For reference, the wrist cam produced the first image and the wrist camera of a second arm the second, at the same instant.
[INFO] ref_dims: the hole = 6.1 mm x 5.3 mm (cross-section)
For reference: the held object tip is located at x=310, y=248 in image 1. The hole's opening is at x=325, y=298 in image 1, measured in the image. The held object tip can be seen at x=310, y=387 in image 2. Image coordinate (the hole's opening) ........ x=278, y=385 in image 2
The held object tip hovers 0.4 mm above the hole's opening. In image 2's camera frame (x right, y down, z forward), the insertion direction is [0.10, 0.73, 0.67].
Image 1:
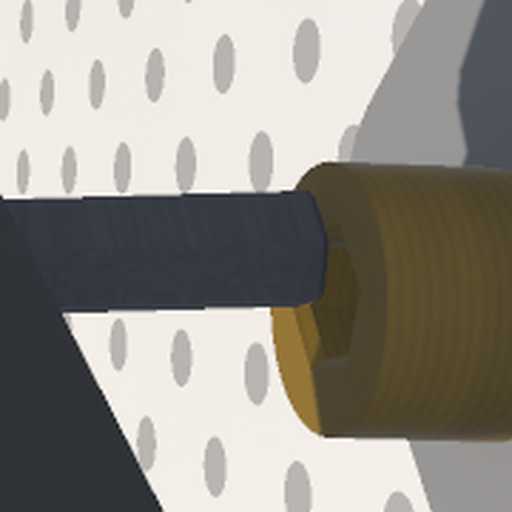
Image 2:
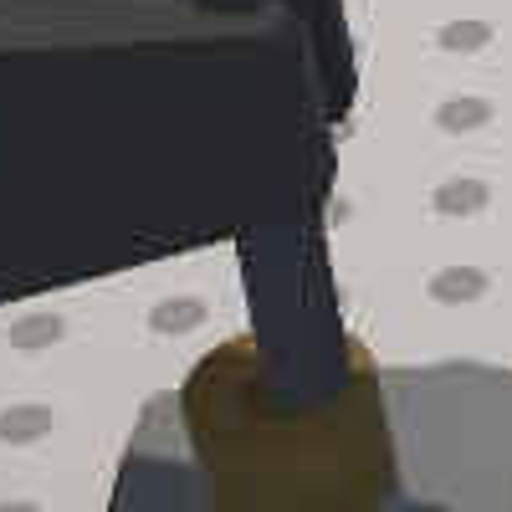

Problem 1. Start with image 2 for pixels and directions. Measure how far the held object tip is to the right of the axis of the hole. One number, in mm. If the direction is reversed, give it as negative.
+1.9
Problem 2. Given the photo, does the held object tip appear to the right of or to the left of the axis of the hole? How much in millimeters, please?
1.9 mm right
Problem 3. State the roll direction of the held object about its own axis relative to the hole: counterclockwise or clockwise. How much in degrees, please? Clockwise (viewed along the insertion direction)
0°
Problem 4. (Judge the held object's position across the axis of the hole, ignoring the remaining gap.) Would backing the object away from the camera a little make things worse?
No
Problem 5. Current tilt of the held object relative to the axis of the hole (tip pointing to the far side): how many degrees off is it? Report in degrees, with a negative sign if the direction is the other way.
-5
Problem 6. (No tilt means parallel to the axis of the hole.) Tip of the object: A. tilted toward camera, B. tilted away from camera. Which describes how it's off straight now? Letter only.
A
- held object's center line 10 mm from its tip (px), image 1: x=96, y=255
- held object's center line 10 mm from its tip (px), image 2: x=283, y=256
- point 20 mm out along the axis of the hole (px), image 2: x=215, y=136
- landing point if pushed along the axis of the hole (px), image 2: x=311, y=392
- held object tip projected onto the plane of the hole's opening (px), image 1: x=318, y=249
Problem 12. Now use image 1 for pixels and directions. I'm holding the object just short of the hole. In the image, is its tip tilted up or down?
Up
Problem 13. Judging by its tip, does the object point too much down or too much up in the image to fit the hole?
up
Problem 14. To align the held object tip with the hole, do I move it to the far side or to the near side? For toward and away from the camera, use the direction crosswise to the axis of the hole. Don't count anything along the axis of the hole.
near side
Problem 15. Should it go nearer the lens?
Yes
